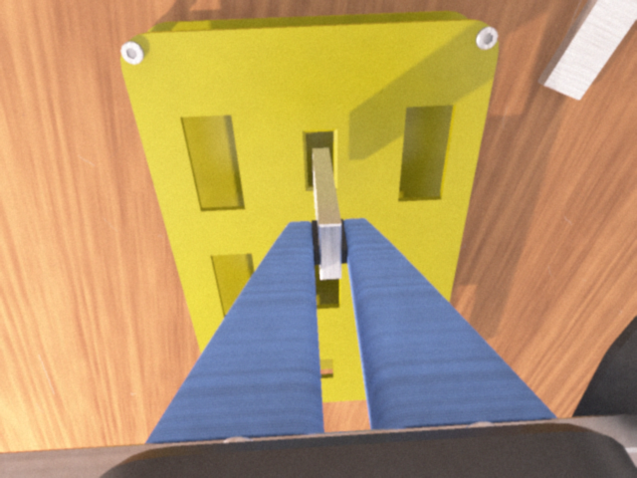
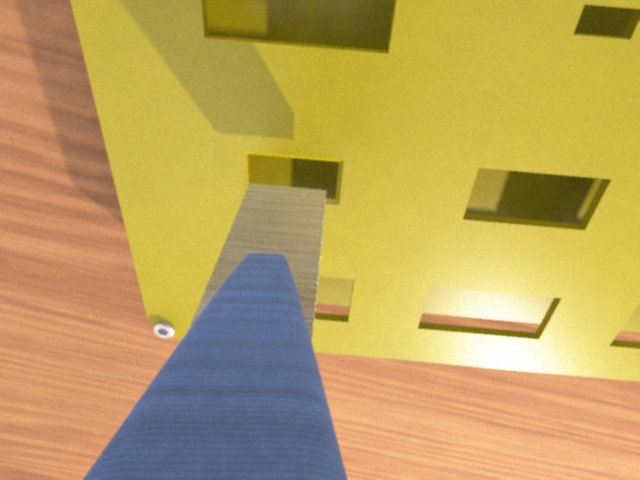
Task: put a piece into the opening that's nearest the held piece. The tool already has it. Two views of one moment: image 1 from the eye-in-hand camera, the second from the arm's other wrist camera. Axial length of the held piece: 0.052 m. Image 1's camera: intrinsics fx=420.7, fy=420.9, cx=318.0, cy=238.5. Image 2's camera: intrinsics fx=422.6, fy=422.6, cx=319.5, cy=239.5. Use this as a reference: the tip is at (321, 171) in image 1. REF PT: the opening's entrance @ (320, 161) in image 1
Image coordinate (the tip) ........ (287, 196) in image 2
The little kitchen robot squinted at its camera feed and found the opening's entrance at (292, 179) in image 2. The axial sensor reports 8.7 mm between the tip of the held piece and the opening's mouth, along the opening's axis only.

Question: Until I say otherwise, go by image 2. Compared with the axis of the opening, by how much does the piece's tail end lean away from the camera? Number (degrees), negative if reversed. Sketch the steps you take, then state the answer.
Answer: Tip at (287, 196)
20 mm back along its center line: (275, 245)
If it were straight, that would be at (276, 245)
The difference has a component of 0.2 px away from the camera
At about 3.92 px/mm, that's 0.2 / 3.92 = 0.1 mm
Its tail end leans asin(0.1 / 20) = 0° that way
=> 0

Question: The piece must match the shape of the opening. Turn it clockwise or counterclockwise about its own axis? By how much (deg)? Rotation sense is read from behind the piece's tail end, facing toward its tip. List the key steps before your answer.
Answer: Across its tip, its midline runs from (251, 193) to (324, 200)
Matched to the opening, that would run from (251, 193) to (324, 200)
So it's rolled about 0°
=> 0 deg
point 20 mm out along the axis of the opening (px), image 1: (323, 185)
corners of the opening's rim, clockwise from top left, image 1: (305, 133), (334, 132), (334, 187), (308, 188)
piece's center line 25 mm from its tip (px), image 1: (325, 204)
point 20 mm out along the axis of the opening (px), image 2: (281, 221)
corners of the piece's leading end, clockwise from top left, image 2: (251, 184), (324, 190), (323, 209), (252, 202)
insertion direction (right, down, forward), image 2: [0.06, -0.58, 0.81]
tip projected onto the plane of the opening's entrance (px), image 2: (292, 180)
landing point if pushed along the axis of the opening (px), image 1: (319, 161)
